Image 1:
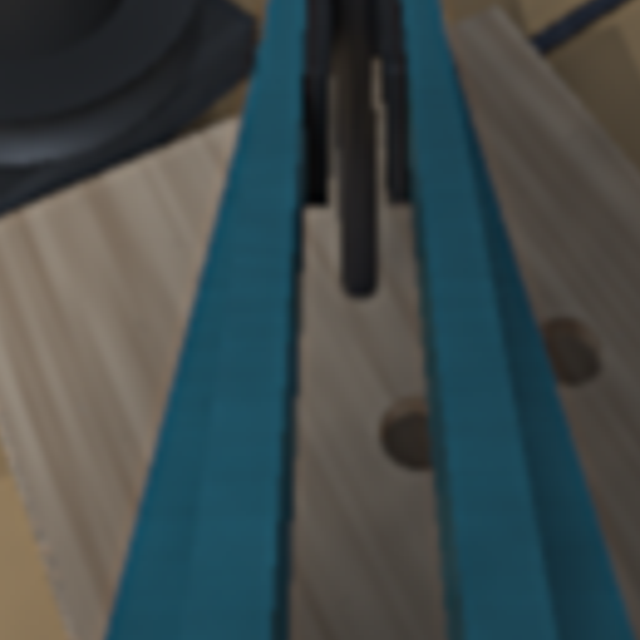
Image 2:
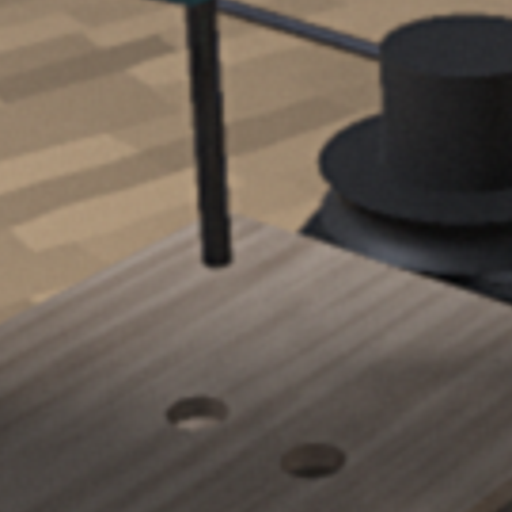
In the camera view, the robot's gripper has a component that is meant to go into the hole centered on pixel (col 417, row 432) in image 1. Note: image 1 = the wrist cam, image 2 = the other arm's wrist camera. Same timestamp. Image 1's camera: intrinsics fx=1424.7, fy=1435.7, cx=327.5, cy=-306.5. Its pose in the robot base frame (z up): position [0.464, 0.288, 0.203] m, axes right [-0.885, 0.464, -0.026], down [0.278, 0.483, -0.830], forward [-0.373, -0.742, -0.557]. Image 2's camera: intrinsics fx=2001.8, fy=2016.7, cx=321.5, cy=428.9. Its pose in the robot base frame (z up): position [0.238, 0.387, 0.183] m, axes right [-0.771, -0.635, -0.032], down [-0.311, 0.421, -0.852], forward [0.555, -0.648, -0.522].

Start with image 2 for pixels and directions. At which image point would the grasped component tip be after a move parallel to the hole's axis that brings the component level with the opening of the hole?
[225, 381]
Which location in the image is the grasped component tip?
[217, 261]
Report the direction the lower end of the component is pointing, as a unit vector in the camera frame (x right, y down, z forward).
[0.03, 0.85, 0.52]
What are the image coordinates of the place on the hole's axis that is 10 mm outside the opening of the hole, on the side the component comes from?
[193, 351]
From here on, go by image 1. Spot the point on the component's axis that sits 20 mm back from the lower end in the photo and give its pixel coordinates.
[357, 171]
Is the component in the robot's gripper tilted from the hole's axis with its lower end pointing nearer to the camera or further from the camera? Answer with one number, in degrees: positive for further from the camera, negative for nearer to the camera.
0
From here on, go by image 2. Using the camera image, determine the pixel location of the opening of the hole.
[197, 412]
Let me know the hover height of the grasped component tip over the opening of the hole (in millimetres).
19.8 mm
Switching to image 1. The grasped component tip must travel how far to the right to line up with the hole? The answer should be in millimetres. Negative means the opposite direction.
6.8
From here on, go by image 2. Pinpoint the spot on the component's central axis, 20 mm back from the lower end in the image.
[208, 132]
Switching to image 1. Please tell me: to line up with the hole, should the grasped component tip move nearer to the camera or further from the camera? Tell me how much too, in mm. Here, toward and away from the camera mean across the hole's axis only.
nearer, 6.5 mm
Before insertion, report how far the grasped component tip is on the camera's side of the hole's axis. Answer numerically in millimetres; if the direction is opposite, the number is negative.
-6.5
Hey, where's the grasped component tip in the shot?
[360, 283]
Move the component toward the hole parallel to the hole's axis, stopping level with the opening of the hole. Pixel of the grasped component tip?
[362, 379]
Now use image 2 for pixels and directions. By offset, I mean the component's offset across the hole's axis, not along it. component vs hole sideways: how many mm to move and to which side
4.4 mm, left
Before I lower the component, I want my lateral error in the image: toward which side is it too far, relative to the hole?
The right.
